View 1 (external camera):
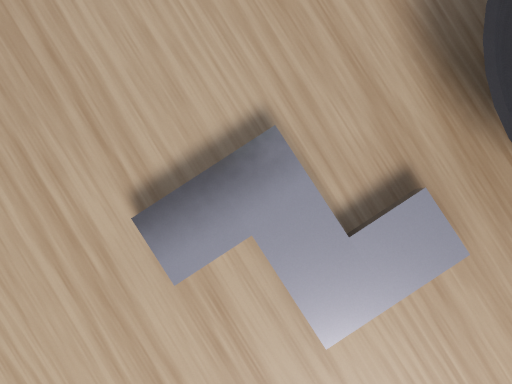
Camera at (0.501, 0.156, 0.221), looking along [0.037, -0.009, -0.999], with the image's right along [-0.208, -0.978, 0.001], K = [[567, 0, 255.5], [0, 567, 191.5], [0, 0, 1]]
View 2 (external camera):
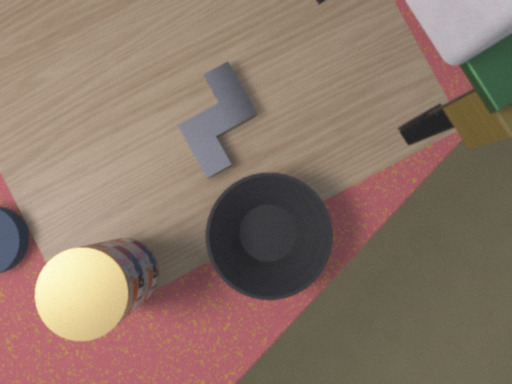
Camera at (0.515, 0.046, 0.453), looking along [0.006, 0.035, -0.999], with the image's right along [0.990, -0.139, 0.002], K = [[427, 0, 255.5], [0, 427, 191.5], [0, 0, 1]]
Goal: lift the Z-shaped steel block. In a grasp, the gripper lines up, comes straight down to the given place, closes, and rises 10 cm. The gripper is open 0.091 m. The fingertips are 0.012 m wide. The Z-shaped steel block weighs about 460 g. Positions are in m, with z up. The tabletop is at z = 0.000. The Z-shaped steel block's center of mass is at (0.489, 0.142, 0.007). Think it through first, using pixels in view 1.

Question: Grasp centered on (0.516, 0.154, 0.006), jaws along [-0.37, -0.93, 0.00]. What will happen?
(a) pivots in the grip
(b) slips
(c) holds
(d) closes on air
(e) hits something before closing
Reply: Open fingertips: (134, 151) and (371, 191)
Their height above the table: 0.006 m
Way in: a finger hits the Z-shaped steel block at (392, 208).
Answer: e
